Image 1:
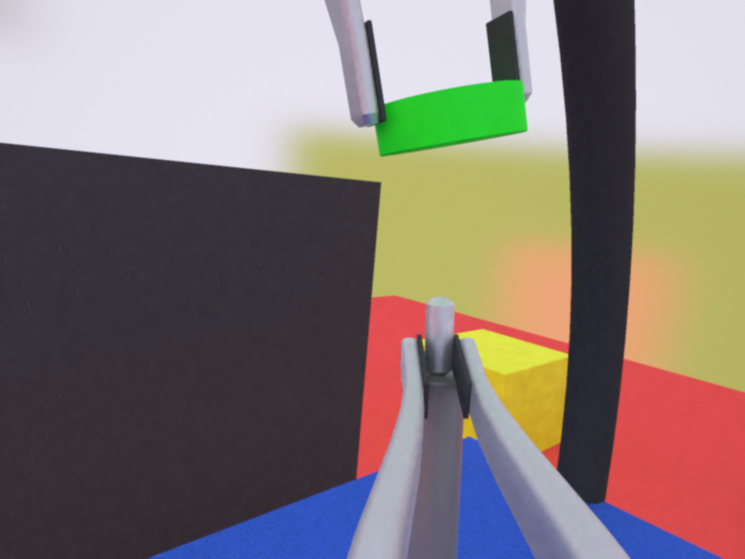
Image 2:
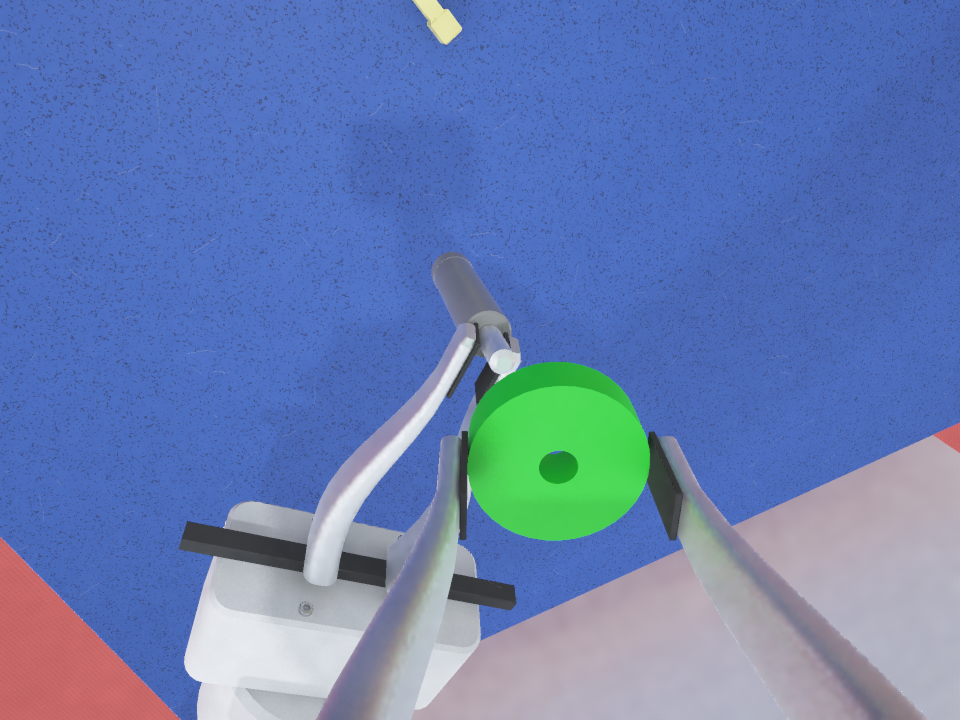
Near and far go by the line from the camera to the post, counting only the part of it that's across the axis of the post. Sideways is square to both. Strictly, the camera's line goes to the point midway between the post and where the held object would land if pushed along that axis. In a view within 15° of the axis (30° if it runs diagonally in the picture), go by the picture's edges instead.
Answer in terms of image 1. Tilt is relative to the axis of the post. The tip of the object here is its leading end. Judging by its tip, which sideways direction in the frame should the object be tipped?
Left
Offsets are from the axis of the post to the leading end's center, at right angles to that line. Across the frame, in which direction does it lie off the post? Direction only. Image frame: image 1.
right
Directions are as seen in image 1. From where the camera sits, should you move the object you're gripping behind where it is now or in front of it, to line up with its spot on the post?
In front
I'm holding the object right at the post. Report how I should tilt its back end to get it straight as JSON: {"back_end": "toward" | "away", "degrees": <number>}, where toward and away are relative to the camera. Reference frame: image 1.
{"back_end": "away", "degrees": 6}
